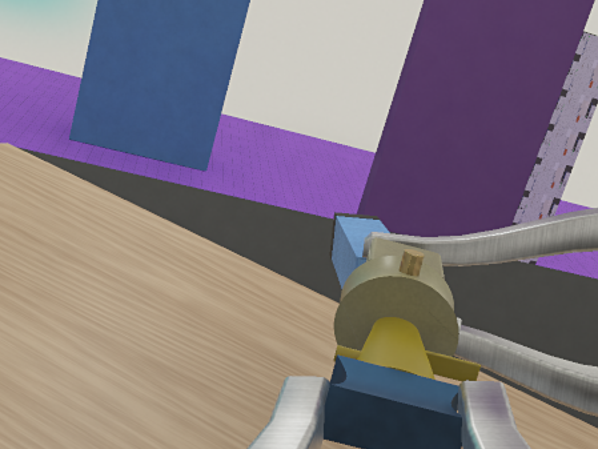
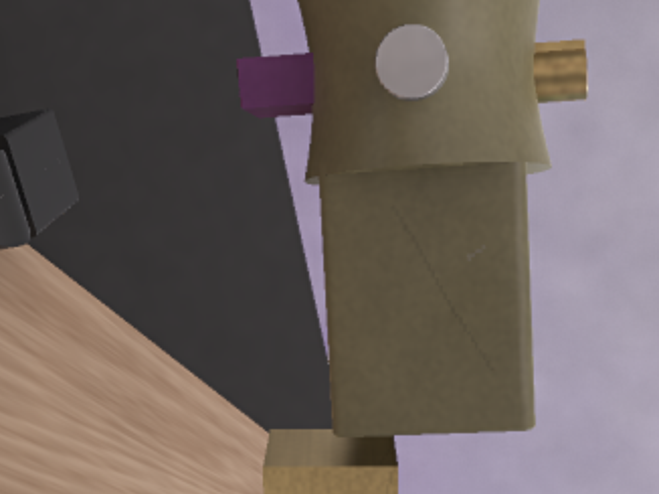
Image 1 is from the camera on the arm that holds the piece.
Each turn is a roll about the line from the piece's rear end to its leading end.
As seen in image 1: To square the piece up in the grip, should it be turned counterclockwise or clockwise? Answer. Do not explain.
Counterclockwise

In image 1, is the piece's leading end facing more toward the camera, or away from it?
Away

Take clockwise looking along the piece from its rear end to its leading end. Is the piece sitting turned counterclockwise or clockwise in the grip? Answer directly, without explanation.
Clockwise
